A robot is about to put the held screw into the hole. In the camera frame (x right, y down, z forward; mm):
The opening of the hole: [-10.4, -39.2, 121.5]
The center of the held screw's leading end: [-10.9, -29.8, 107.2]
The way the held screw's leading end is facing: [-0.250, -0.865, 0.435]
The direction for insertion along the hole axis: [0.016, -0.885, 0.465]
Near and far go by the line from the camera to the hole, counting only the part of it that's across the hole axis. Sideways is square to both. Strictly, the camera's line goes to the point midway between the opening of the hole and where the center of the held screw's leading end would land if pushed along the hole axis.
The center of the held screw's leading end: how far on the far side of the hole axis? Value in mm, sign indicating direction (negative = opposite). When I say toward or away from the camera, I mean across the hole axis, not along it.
-8.2
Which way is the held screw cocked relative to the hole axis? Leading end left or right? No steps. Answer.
Left
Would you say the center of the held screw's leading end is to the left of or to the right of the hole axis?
Left
